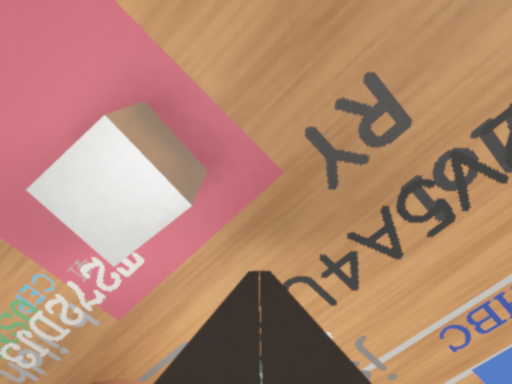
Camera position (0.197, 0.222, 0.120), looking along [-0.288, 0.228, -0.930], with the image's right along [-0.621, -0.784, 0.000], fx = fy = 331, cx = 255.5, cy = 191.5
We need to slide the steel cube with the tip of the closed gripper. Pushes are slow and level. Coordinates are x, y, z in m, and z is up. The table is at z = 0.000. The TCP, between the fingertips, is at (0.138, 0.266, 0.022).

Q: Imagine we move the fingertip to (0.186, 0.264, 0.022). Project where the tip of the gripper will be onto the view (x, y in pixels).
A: (173, 179)

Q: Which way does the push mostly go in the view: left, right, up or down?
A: up

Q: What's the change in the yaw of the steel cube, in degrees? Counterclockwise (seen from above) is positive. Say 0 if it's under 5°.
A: 32
